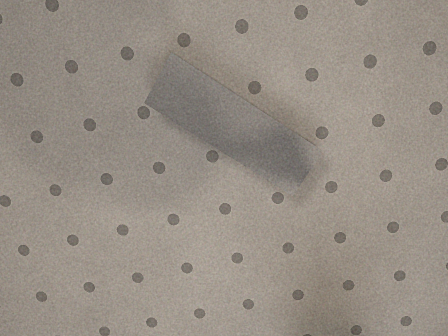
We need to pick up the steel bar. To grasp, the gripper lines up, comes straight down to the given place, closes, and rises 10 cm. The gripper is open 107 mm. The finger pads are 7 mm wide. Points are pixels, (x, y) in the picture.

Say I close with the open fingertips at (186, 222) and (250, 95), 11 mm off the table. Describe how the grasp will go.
It's held firmly, and lifts cleanly.
